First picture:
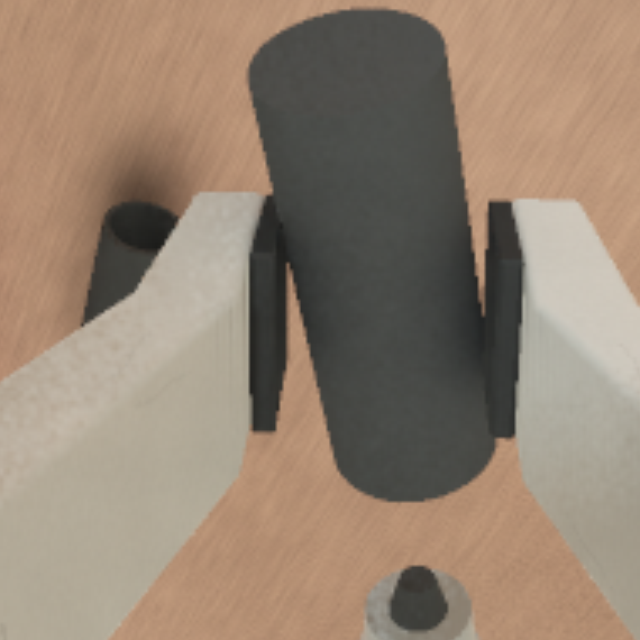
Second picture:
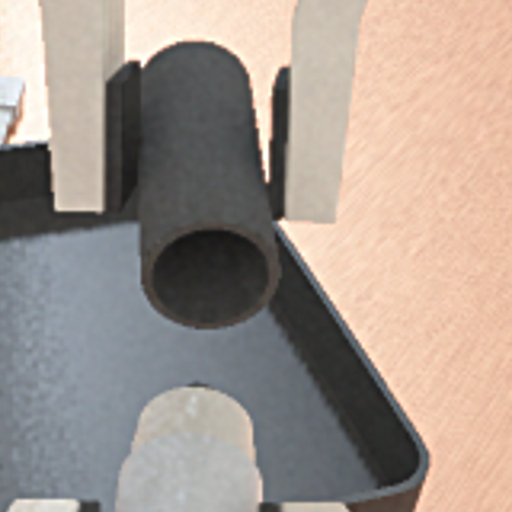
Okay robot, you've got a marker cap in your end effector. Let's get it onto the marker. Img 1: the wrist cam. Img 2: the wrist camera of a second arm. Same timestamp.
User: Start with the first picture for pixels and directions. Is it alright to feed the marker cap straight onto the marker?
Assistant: Not yet. Swing the marker cap's rear end 6° to the right, pivoting on its leading end. Then slide it straight on.
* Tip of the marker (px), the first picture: [417, 579]
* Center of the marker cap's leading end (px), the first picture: [415, 442]
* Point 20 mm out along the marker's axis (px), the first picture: [413, 470]
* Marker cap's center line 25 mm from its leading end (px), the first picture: [385, 275]
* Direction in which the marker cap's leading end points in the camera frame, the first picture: [0.16, 0.78, 0.61]
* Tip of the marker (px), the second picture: [198, 396]
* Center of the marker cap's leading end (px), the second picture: [210, 276]
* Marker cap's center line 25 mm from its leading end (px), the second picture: [201, 177]
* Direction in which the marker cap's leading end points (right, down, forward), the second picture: [0.03, 0.74, -0.68]
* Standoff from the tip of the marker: 24.7 mm
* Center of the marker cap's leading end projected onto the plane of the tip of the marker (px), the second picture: [200, 397]
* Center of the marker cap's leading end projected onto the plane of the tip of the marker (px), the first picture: [419, 579]
